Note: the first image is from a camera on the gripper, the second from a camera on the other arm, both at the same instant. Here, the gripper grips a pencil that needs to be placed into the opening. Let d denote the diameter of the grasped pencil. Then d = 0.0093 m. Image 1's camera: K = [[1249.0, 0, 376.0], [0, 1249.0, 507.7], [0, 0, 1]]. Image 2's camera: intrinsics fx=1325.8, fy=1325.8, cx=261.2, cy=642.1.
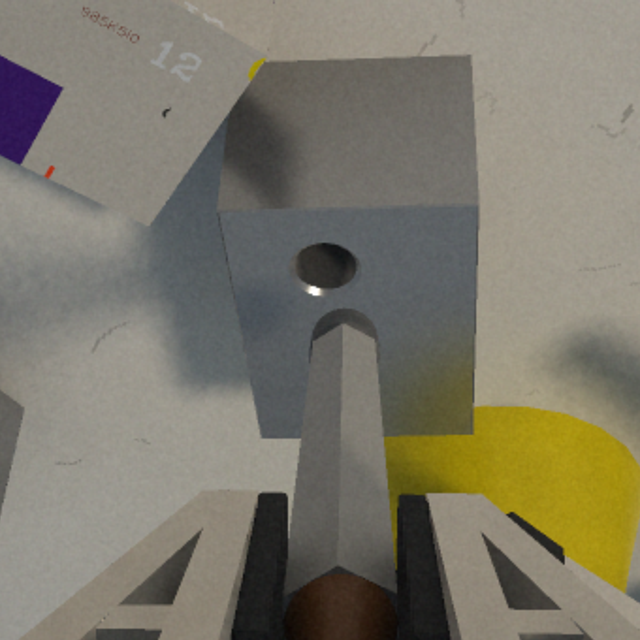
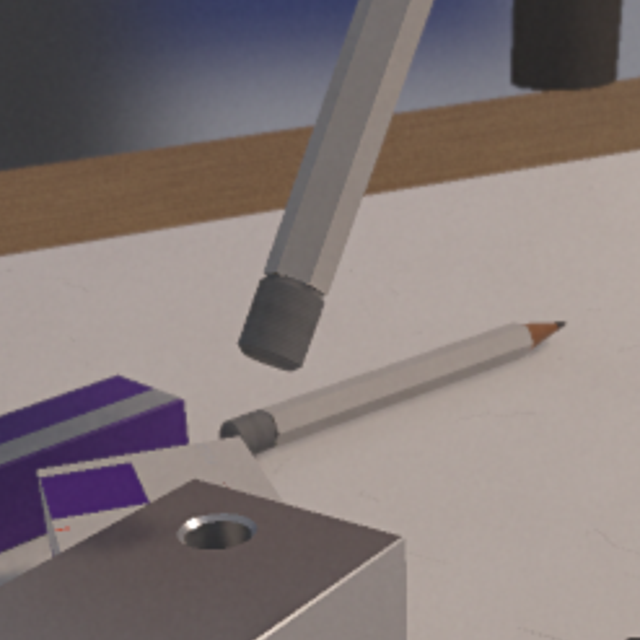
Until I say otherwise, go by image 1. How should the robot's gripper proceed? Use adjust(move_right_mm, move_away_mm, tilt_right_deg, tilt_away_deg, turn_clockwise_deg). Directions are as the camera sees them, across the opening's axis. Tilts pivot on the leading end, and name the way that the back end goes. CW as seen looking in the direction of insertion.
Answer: adjust(-3.3, 8.9, 0, 35, 0)
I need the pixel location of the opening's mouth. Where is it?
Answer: x=325, y=270
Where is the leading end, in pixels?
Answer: x=344, y=339
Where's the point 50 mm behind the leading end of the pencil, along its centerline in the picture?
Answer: x=343, y=446
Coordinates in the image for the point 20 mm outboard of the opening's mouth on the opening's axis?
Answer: x=320, y=366
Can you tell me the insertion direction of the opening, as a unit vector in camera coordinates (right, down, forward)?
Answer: [0.01, -0.82, 0.58]
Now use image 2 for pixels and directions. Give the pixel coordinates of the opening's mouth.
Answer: x=217, y=531
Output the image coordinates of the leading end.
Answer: x=267, y=362
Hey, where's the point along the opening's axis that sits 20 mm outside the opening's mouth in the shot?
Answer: x=204, y=397
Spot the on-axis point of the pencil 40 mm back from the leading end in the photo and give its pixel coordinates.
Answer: x=370, y=72
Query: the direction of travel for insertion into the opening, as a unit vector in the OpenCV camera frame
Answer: [0.07, 0.85, 0.52]
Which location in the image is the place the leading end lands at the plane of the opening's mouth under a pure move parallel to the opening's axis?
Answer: x=278, y=514
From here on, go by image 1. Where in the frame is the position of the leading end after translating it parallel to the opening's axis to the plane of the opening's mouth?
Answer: x=348, y=227
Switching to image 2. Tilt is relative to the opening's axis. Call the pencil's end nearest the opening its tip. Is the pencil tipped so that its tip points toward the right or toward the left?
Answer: Its tip points toward the left.
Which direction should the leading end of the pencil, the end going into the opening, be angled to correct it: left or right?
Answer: right
